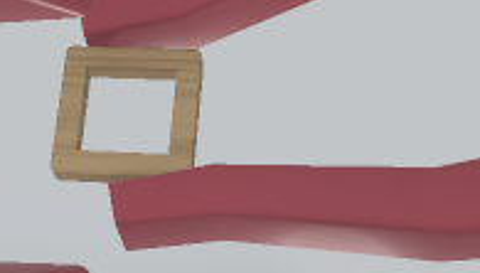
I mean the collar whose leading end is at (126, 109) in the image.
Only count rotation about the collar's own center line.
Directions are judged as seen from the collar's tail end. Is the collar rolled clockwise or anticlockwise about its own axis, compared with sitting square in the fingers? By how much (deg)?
anticlockwise, 15.4°
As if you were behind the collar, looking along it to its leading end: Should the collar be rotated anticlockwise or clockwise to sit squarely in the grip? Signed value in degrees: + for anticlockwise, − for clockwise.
-15.4
